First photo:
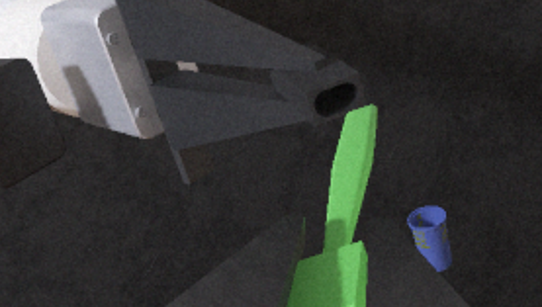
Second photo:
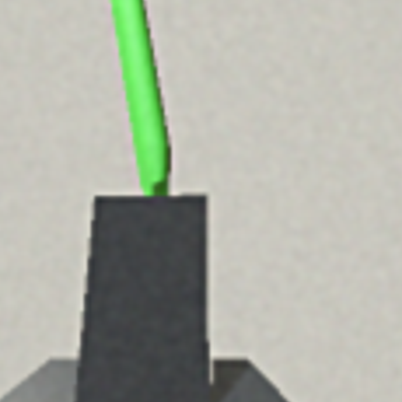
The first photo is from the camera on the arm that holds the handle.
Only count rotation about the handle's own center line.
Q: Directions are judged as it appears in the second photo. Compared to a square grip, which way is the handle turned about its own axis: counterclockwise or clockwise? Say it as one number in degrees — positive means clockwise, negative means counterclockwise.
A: 21
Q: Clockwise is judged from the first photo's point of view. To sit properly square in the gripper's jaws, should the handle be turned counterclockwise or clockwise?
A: clockwise
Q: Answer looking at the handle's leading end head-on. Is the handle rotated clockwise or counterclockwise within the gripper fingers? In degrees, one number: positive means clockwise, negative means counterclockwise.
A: 21
